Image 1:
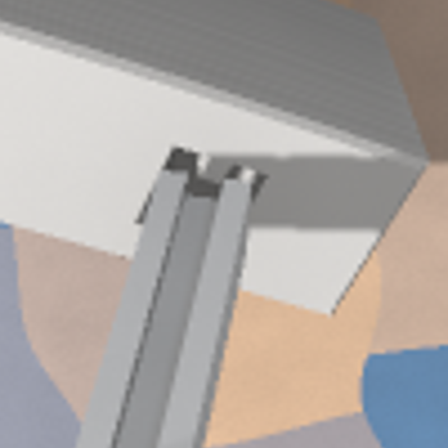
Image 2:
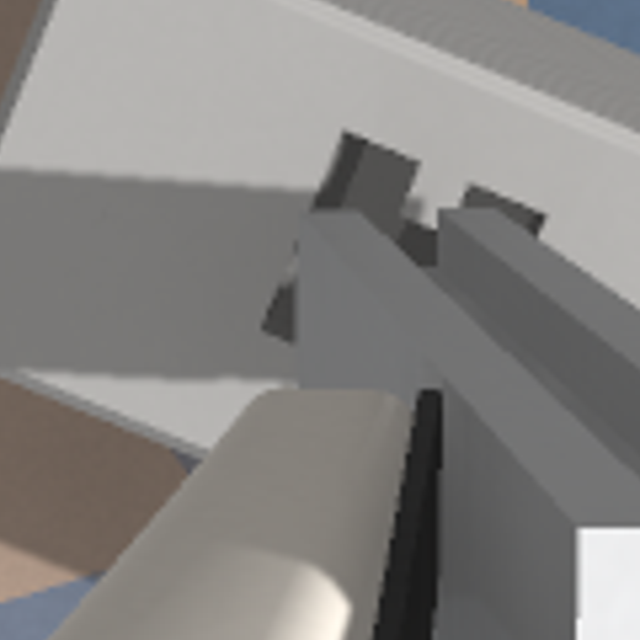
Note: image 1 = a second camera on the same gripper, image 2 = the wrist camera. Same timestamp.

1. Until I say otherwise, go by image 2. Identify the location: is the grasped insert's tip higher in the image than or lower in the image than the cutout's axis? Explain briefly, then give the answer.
Tip at [395, 307], cutout at [403, 272]
Gap along the axis ≈ 4.3 mm
Pushed straight in, it lands at [402, 293]
Its miss has a component of 20.5 px down in the image
Scale that way ≈ 16.32 px/mm
Offset = 20.5 / 16.32 = 1.3 mm
Answer: lower

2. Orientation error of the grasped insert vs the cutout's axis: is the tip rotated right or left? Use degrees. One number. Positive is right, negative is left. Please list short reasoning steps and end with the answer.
Tip at [395, 307]
50 mm back along its center line: [567, 497]
If it were straight, that would be at [276, 558]
The difference has a component of 288.1 px right
At about 24.1 px/mm, that's 288.1 / 24.1 = 12.0 mm
Its rear end leans asin(12.0 / 50) = 14° that way, so its tip points left
Answer: -14

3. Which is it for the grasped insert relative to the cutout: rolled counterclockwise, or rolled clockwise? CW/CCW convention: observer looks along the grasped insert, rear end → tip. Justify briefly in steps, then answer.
Across its tip, its midline runs from [296, 309] to [493, 306]
Matched to the cutout, that would run from [303, 273] to [486, 342]
So it's rolled about 21° counterclockwise
Answer: counterclockwise

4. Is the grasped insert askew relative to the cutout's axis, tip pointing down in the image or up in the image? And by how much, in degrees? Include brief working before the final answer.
Tip at [395, 307]
50 mm back along its center line: [567, 497]
If it were straight, that would be at [276, 558]
The difference has a component of 51.0 px up in the image
At about 23.55 px/mm, that's 51.0 / 23.55 = 2.2 mm
Its rear end leans asin(2.2 / 50) = 3° that way, so its tip points down in the image
Answer: down, 3 degrees
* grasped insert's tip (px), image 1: [204, 211]
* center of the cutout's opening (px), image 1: [200, 199]
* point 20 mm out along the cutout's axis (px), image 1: [213, 299]
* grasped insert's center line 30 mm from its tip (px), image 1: [160, 380]
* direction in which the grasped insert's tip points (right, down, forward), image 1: [0.21, -0.71, 0.67]
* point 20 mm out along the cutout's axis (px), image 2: [367, 345]
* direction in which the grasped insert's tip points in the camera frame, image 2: [-0.23, -0.05, 0.97]
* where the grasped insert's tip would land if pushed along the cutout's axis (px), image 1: [201, 191]
